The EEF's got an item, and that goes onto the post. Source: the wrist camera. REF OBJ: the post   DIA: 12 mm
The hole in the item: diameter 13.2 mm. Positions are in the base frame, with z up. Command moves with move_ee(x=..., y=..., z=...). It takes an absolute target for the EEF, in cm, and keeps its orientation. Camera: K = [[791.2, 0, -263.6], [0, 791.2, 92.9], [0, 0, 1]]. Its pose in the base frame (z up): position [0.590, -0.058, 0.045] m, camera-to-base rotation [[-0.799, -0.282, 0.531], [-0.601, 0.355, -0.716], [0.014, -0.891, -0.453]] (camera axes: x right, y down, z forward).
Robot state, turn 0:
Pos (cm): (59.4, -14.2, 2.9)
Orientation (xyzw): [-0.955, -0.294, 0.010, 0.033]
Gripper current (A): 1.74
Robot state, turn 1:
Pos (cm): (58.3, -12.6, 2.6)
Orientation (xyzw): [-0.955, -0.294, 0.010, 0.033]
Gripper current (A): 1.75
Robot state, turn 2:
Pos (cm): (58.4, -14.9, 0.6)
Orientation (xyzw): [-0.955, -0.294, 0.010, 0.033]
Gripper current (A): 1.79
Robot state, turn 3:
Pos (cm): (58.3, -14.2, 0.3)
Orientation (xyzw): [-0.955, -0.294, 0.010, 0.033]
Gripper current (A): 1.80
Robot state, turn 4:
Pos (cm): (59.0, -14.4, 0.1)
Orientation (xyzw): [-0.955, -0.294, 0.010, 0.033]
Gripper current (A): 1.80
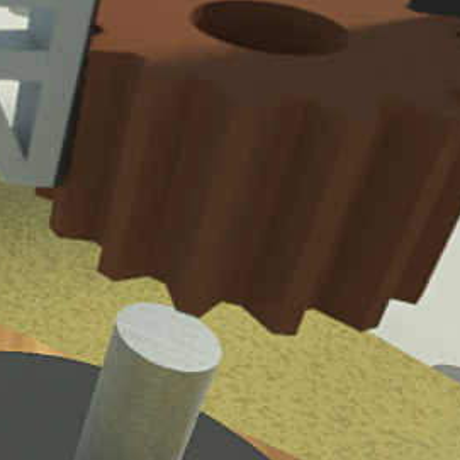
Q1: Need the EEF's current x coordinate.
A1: 59.0 cm
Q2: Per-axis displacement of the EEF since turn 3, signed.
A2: (0.7, -0.2, -0.2)
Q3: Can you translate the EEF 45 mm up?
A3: move_ee(x=59.0, y=-14.4, z=4.6)
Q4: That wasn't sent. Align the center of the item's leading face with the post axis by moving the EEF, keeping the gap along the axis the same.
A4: move_ee(x=59.0, y=-14.9, z=0.1)
